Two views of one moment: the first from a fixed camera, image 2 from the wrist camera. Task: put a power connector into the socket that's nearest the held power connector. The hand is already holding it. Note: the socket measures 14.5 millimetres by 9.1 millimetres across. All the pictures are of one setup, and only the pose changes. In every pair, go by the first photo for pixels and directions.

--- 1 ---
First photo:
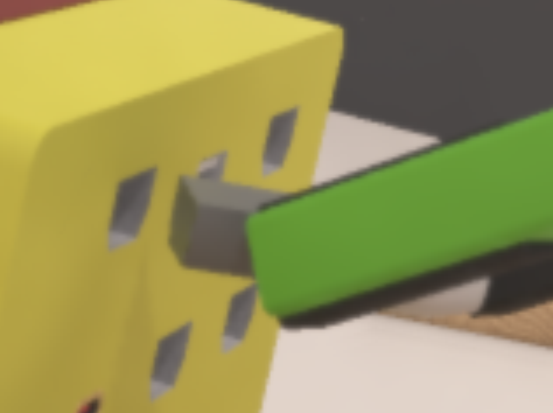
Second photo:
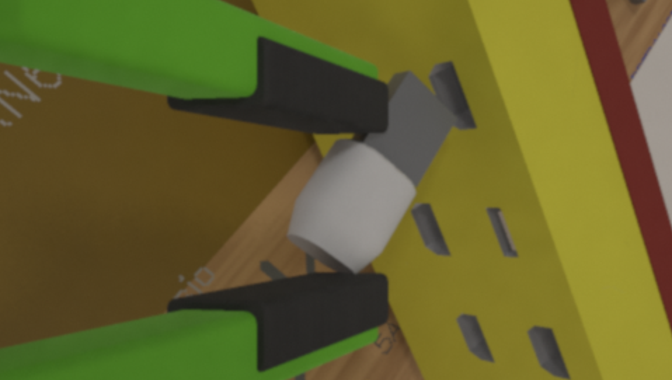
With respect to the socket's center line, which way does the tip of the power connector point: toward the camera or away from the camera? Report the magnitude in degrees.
27.3 degrees toward
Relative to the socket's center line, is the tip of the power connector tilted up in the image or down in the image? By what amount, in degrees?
6.4 degrees down
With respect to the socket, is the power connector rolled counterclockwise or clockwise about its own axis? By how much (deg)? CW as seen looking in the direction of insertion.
0.0 degrees
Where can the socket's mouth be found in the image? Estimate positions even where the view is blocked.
(130, 209)
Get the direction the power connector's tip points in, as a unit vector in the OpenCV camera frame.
[-0.96, -0.18, -0.22]

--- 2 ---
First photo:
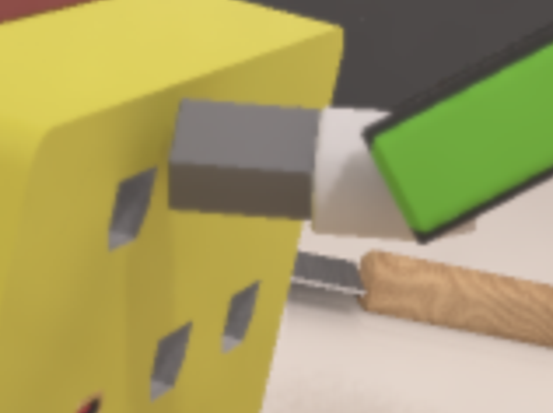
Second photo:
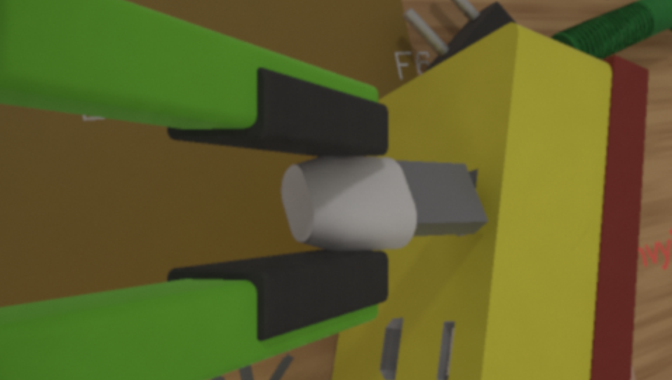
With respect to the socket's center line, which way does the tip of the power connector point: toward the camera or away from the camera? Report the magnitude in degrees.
11.5 degrees toward
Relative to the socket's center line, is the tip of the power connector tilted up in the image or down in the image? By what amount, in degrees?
11.3 degrees down
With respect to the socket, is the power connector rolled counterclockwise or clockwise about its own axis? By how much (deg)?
24.1 degrees counterclockwise
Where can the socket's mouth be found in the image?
(130, 209)
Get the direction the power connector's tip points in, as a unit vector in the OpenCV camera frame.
[-1.00, -0.07, 0.05]
